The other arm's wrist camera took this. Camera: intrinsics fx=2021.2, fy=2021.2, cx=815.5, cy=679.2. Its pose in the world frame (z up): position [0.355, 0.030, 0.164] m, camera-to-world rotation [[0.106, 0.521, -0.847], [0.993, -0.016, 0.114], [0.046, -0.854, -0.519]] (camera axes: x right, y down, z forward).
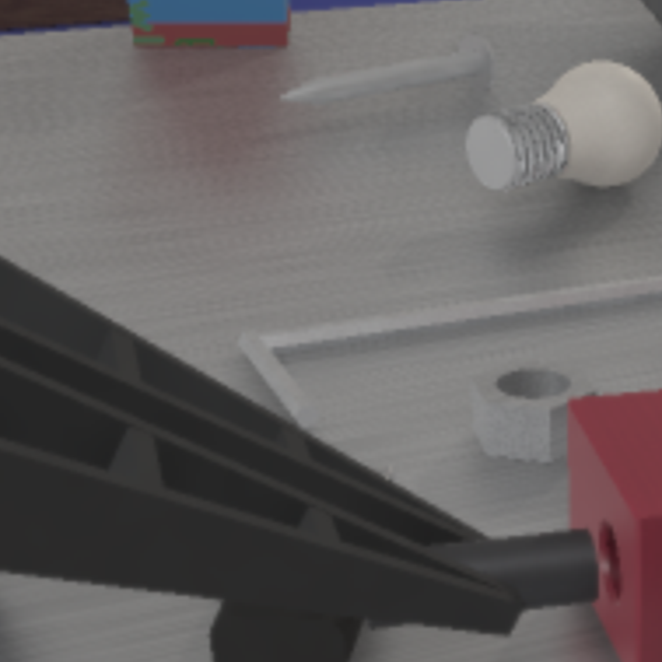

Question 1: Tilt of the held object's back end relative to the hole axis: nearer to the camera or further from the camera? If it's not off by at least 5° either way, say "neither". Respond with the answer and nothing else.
neither

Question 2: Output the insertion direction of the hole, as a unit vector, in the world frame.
[-0.23, 0.97, 0.00]

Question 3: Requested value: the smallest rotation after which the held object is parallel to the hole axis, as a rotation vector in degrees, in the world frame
[0, 0, 0]

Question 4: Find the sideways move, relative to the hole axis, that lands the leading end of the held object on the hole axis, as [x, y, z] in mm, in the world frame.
[0.0, 0.0, 0.0]

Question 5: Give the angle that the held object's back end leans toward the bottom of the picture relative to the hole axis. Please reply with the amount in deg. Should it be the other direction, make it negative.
0

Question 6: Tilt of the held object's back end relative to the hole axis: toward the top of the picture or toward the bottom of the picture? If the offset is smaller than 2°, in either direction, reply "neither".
neither

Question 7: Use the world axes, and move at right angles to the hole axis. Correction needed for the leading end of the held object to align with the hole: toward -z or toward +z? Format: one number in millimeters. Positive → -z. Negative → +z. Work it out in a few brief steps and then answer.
Move toward the bottom of the picture ≈ 0.0 mm, along [0.47, 0.11, -0.88]
Move further from the camera ≈ 0.0 mm, along [-0.85, -0.20, -0.48]
z: 0.0 × -0.88 + 0.0 × -0.48 = 0.0 mm
Answer: 0.0
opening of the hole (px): (610, 562)
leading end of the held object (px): (590, 565)
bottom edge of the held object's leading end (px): (595, 601)
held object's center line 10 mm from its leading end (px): (505, 575)
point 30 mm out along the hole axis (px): (348, 593)
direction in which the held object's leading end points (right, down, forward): [0.94, -0.13, 0.30]
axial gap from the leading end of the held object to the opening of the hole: 2.3 mm
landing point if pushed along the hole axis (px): (610, 562)
